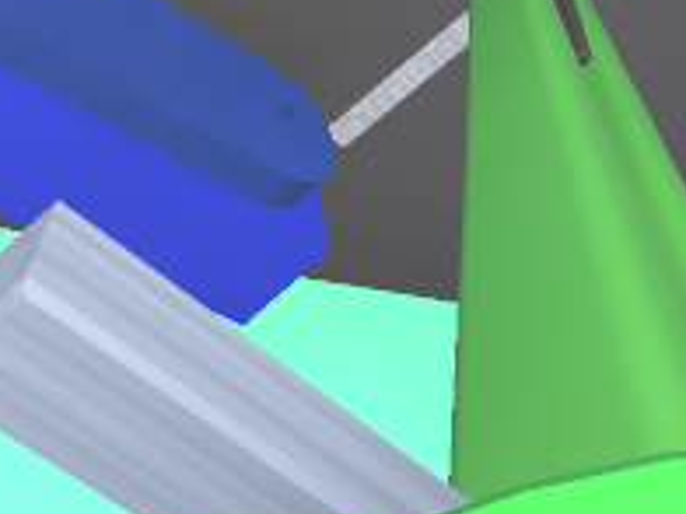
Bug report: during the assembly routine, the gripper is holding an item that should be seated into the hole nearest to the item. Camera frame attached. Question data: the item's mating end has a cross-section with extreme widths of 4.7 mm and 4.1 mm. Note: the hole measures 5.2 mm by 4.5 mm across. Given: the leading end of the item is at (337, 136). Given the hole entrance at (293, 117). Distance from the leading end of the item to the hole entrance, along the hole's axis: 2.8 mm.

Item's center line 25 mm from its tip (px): (448, 44)
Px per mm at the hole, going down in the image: 6.1
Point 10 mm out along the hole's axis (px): (333, 79)
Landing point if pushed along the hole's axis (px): (326, 146)

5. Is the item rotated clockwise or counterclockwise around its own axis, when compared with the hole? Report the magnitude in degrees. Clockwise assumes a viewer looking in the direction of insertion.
Hard to tell from this view: probably between 20.0 deg clockwise and 37.0 deg counterclockwise. A closer look or another angle would help.

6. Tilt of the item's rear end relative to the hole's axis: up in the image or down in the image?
Down

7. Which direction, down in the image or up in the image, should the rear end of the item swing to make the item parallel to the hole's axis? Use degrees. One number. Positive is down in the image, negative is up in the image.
-2.6
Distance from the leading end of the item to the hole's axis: 7 mm
